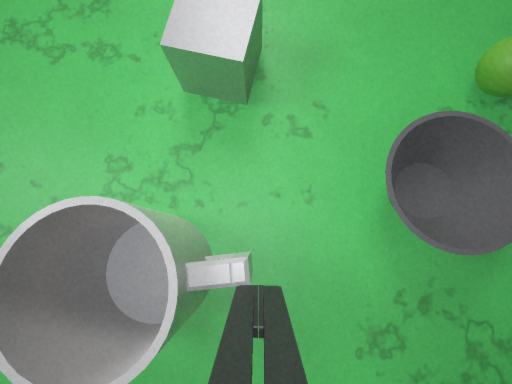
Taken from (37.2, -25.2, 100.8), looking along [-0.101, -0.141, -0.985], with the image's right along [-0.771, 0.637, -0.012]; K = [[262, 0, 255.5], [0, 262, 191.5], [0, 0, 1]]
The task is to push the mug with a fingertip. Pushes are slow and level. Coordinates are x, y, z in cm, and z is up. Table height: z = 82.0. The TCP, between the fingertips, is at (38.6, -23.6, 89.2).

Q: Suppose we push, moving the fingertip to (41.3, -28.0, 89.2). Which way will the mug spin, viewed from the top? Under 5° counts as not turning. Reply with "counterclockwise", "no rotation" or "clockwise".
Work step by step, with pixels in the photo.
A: The push goes from (258, 289) to (146, 247).
In the photo, it goes mostly left.
The center of mass is at (146, 274). Projected to the push's height, it's at (109, 286).
The push's line passes above the center of mass.
Pushing left, above the center of mass, turns it counterclockwise.
Answer: counterclockwise

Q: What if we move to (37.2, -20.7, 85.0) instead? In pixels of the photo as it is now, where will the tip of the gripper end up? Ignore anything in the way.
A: (309, 300)

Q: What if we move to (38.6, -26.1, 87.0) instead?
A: (227, 242)

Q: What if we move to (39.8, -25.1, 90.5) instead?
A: (207, 285)

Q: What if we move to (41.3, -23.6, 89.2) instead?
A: (207, 334)

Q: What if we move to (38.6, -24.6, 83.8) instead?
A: (248, 259)

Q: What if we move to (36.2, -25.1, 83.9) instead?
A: (271, 229)

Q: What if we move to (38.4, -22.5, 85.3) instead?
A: (273, 290)
